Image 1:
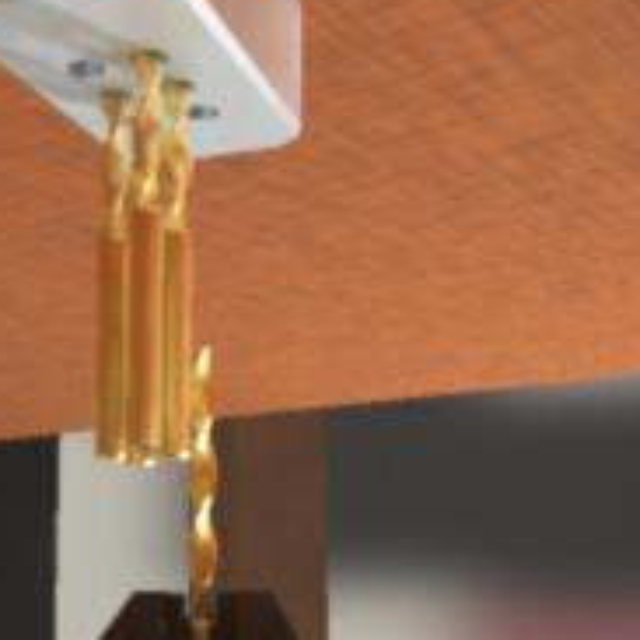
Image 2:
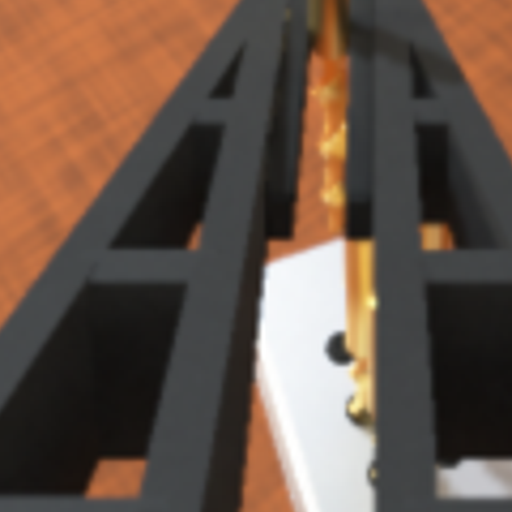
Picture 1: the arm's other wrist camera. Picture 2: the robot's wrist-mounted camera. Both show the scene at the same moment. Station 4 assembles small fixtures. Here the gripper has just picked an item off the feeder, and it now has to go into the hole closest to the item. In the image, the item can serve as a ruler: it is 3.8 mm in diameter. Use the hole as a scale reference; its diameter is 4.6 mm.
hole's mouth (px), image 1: (201, 113)
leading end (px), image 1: (202, 350)
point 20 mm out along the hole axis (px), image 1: (201, 266)
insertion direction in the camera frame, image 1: [0.00, -0.99, 0.15]
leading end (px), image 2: (336, 219)
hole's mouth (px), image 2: (342, 348)
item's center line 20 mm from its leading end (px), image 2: (333, 119)
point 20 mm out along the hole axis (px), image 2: (339, 271)
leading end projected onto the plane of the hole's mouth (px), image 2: (341, 342)
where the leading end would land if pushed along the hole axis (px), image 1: (203, 115)
